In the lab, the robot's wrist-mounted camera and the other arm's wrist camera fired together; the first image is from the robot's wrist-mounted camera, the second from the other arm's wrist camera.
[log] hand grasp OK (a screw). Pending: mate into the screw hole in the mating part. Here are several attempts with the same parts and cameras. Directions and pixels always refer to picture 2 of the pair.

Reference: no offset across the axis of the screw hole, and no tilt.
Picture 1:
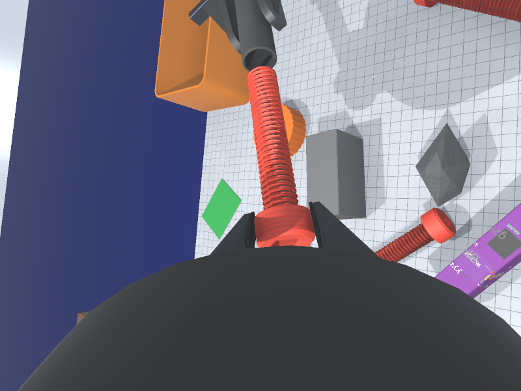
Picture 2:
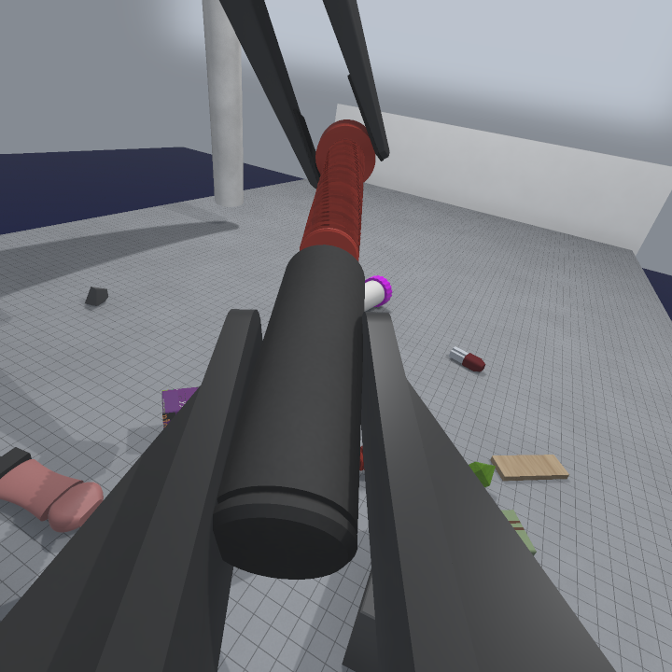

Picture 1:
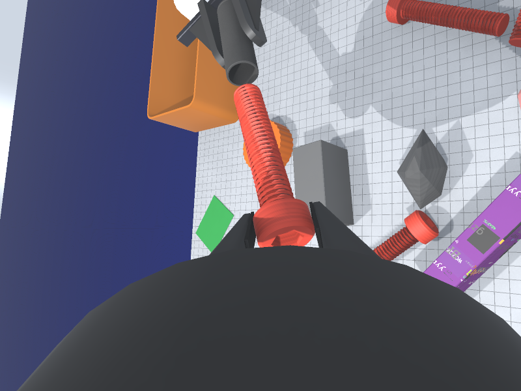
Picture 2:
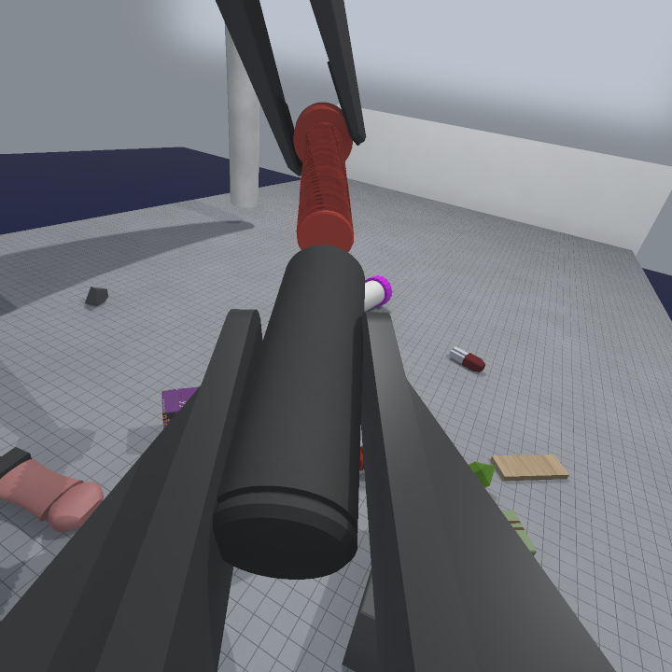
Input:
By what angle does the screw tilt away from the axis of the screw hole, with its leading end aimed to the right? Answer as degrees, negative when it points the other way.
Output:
6.1
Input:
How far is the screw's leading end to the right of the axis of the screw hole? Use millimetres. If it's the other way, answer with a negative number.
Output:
-1.8
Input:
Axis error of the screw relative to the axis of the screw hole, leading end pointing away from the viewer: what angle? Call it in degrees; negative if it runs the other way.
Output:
1.2
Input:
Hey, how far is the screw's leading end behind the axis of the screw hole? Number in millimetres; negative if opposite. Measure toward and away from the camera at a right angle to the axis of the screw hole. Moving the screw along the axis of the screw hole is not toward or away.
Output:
-1.1

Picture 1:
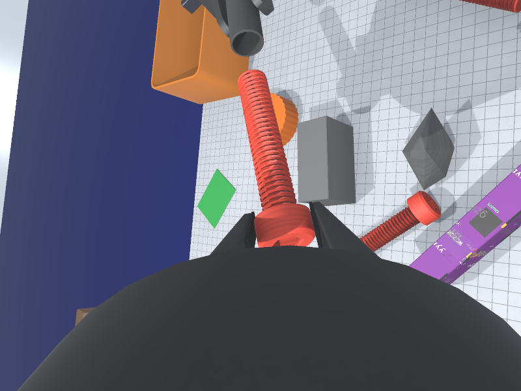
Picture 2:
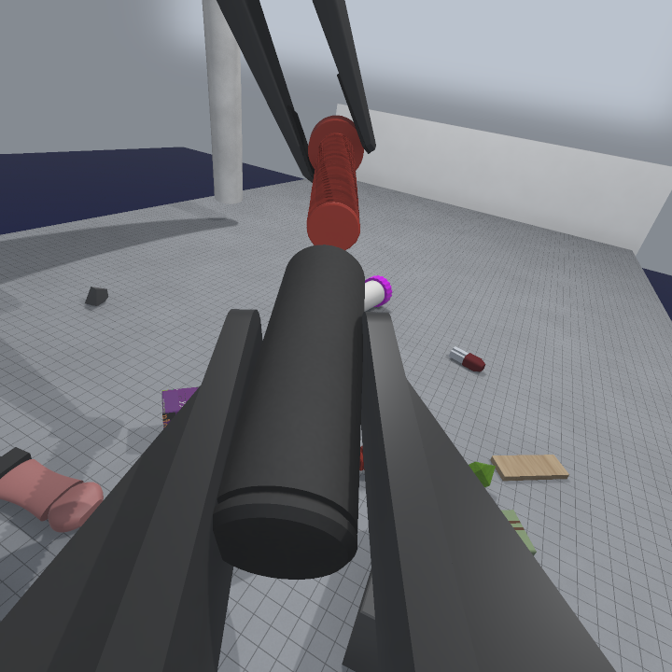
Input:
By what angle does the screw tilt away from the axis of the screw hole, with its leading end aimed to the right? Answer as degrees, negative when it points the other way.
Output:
3.3
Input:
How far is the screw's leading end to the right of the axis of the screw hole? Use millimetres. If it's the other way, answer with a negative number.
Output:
0.0
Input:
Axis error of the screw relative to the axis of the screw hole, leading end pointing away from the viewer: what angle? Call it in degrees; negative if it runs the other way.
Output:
-1.7
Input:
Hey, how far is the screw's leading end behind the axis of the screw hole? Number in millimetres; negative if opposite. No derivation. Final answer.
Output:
-0.1

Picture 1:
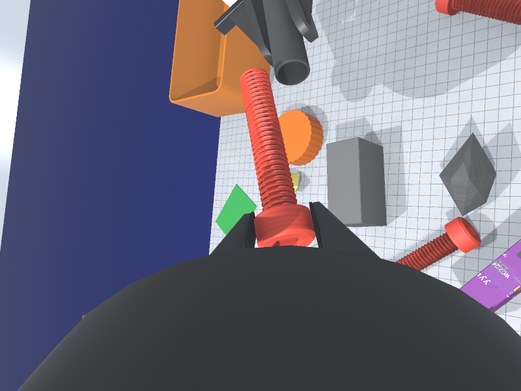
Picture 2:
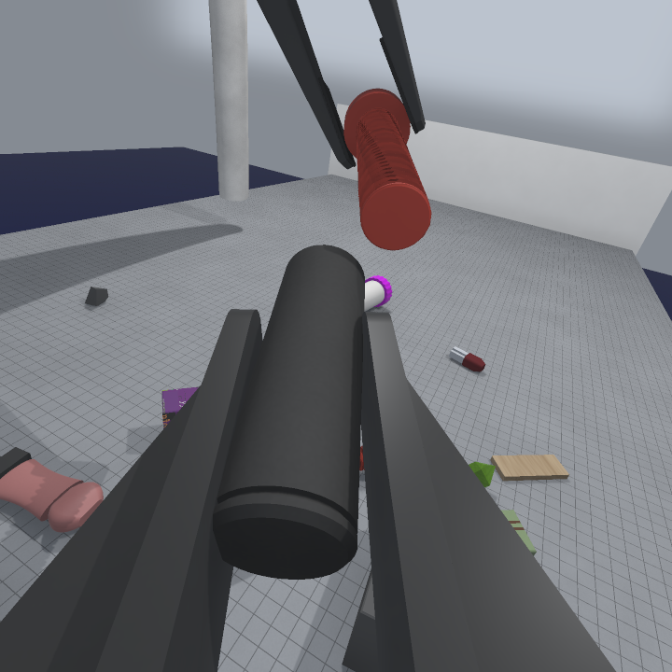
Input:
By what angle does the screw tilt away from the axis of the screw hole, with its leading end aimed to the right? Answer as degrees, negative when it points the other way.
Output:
2.4
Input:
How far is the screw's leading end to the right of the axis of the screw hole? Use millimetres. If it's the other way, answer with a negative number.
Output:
15.3
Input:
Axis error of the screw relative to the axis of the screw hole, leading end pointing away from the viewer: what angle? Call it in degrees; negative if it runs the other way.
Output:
-1.2
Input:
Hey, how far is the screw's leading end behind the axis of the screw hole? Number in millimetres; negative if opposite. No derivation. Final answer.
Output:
-14.6

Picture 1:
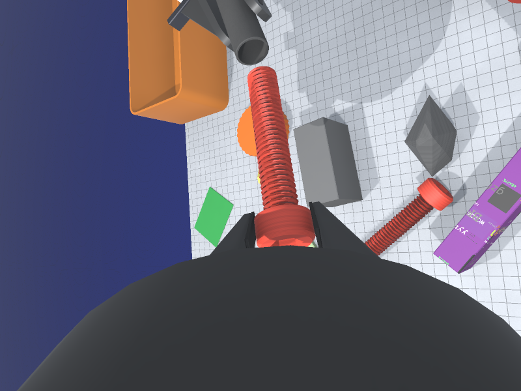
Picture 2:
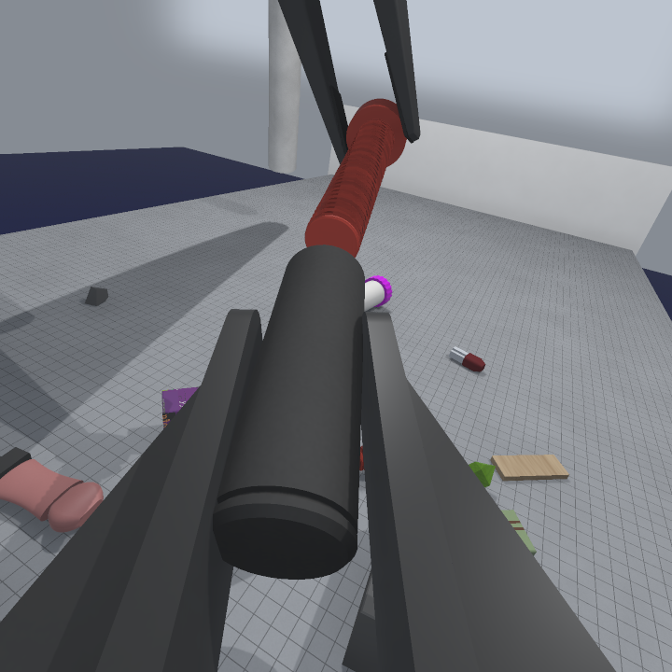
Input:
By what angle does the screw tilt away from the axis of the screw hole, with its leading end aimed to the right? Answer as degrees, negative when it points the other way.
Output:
-7.6
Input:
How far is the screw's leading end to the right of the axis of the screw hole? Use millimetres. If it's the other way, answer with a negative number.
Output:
0.0
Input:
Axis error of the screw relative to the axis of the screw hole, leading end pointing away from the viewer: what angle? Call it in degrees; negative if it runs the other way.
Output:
5.5
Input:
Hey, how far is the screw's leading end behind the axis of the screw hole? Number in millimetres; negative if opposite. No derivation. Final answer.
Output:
0.0
